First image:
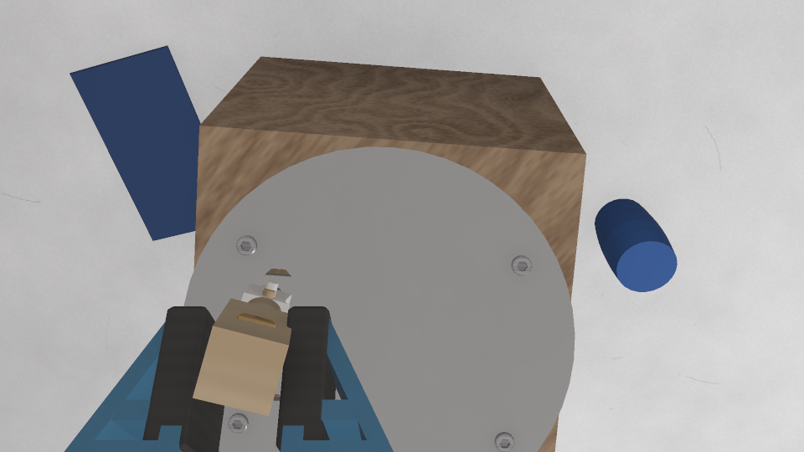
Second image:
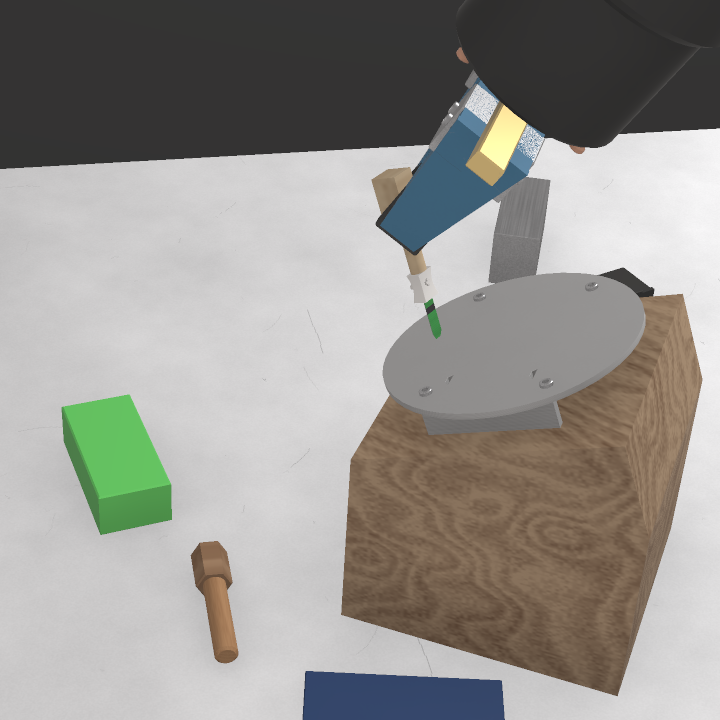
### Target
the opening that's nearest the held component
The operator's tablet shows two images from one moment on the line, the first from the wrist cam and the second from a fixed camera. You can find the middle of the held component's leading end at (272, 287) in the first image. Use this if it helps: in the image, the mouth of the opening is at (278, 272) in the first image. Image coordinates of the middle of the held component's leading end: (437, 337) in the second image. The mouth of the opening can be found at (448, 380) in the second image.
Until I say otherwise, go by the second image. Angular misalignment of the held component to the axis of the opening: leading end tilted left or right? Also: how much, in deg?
1° left
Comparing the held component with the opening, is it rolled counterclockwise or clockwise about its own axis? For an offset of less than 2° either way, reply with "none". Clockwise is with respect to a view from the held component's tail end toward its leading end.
clockwise
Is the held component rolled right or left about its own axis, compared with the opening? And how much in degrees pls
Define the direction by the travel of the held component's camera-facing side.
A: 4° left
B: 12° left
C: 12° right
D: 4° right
B
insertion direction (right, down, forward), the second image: [0.29, 0.85, 0.45]
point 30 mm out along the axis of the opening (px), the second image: (423, 300)
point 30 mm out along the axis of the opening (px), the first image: (247, 303)
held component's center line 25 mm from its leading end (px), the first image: (262, 314)
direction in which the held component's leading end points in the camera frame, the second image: [0.28, 0.90, 0.34]
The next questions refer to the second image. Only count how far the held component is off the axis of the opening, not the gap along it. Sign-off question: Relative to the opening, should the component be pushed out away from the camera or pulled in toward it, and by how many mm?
In toward the camera, 1.4 mm
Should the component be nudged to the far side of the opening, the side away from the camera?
No
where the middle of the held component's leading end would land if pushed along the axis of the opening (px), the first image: (285, 273)
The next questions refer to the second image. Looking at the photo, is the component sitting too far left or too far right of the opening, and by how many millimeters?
Too far right, 0.8 mm
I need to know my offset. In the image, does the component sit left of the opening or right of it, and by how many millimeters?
Right of it, 0.8 mm
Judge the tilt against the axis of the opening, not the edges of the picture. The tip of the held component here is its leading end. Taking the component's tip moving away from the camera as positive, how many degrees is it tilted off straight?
-7°
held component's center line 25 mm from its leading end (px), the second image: (417, 265)
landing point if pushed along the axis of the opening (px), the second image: (450, 377)
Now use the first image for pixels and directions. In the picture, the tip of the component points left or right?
left
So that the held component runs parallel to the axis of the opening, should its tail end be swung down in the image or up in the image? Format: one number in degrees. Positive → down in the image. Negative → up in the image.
1
